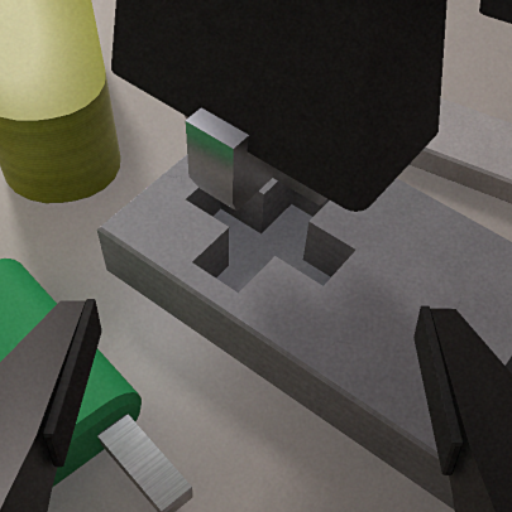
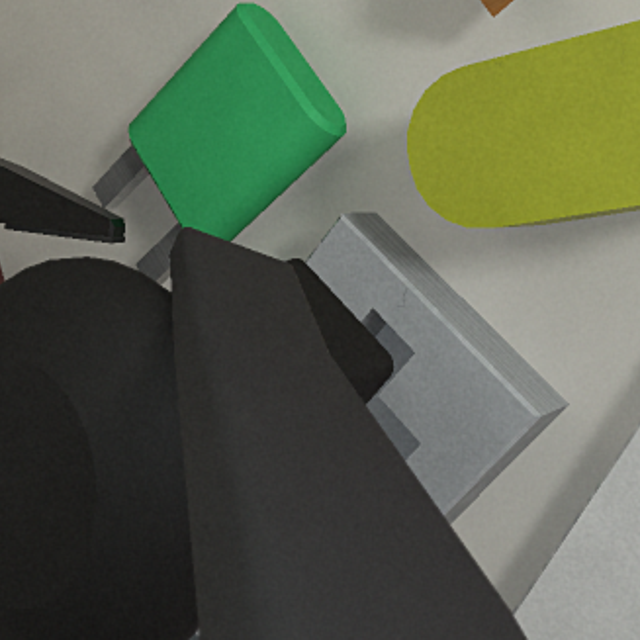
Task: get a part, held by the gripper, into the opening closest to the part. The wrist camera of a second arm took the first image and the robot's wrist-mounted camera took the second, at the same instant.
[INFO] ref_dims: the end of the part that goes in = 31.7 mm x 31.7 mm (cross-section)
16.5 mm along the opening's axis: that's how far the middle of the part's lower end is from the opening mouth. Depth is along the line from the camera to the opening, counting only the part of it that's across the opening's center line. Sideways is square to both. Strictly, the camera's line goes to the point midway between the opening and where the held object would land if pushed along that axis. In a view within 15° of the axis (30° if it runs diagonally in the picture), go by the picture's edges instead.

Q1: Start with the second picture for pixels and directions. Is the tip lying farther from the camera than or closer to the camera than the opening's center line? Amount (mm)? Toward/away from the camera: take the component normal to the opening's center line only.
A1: closer, 2 mm
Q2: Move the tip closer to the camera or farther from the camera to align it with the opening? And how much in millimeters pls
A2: farther, 2 mm
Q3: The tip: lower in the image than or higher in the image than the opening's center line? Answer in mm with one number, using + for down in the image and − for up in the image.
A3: 0
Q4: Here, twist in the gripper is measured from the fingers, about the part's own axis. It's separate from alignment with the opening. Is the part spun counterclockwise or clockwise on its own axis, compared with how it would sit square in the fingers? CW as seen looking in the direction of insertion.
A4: clockwise
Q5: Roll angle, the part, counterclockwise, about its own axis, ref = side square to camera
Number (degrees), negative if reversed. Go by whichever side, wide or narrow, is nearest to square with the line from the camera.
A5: 29
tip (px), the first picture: (268, 154)
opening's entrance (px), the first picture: (269, 224)
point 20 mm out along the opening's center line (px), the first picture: (275, 145)
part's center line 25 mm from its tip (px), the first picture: (277, 22)
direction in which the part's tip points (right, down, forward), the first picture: [-0.05, 0.49, 0.87]
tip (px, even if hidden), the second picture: (299, 401)
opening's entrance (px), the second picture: (340, 393)
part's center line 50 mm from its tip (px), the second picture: (100, 456)
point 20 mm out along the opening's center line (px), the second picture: (279, 409)
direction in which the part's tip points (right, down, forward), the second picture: [0.65, 0.01, 0.76]
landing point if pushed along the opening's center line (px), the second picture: (347, 388)
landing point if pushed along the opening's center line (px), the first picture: (263, 217)
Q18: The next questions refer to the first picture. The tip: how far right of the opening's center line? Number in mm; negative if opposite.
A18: -1
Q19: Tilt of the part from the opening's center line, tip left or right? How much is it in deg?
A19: 0°
